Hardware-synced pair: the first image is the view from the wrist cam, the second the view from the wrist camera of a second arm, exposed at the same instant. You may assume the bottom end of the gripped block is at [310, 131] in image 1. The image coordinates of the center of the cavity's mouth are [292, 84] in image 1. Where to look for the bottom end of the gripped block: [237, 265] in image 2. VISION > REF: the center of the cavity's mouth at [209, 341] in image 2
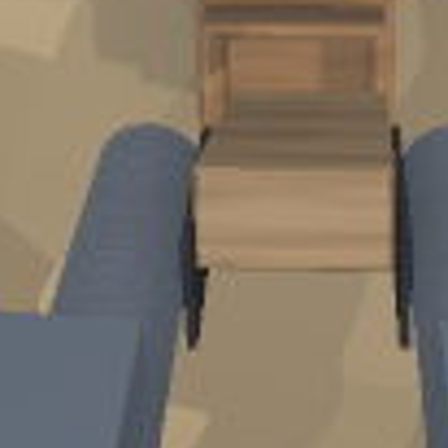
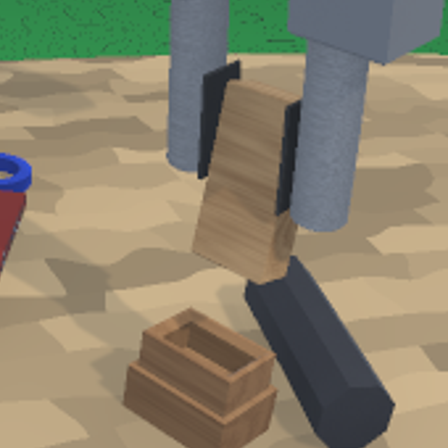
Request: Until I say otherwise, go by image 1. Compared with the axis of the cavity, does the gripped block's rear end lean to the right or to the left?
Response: left
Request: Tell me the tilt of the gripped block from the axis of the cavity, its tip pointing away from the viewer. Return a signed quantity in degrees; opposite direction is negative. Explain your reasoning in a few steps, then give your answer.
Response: Tip at [310, 131]
30 mm back along its center line: [300, 185]
If it were straight, that would be at [304, 222]
The difference has a component of 34.6 px toward the viewer
At about 7.37 px/mm, that's 34.6 / 7.37 = 4.7 mm
Its rear end leans asin(4.7 / 30) = 9° that way, so its tip points away from the viewer
Answer: 9
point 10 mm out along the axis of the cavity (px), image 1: [290, 105]
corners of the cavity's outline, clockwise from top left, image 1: [221, 45], [364, 46], [363, 121], [223, 120]
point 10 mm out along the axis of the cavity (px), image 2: [215, 310]
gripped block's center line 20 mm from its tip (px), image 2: [255, 190]
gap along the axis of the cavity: 24.6 mm
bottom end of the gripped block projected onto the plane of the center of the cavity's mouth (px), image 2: [223, 345]
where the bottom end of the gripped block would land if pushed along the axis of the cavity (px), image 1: [314, 75]
